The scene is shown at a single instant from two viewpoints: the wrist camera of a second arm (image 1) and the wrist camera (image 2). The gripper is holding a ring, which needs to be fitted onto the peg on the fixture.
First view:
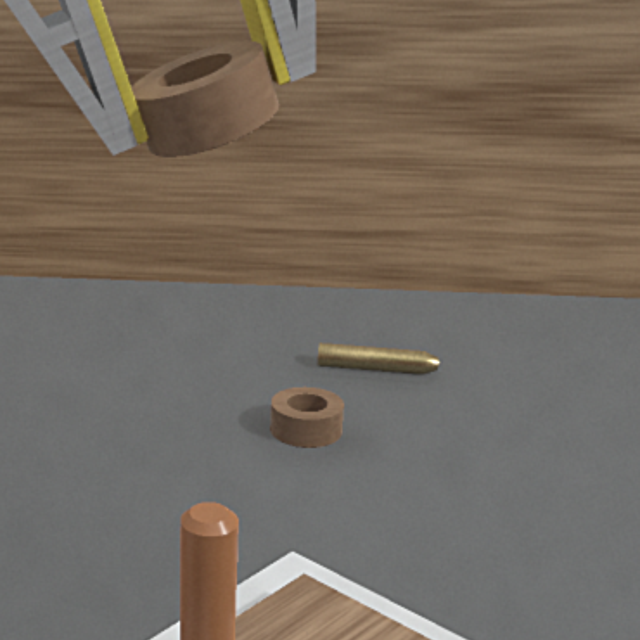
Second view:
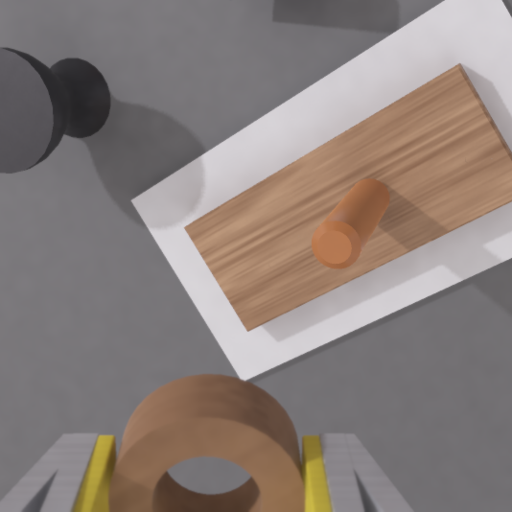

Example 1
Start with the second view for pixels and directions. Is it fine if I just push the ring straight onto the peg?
No. Swing the ring's tail end 19° to the left, pivoting on its leading end. Shift the ring 1.4 mm to the right and 7.5 mm toward the top of the picture. Then slide it straight on.
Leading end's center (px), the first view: (213, 127)
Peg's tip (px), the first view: (209, 512)
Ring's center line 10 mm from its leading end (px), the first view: (197, 77)
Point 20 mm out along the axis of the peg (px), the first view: (210, 431)
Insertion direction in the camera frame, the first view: [0.03, 0.89, 0.45]
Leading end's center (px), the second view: (210, 452)
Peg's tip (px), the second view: (334, 247)
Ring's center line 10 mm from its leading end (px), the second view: (207, 496)
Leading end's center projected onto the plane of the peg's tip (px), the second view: (327, 275)
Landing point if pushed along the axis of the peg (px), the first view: (207, 494)
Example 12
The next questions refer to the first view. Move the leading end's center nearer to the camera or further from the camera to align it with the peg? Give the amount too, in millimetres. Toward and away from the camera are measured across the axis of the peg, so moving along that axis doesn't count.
Nearer, 7.6 mm
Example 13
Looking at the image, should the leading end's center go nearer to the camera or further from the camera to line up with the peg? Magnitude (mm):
Nearer, 7.6 mm
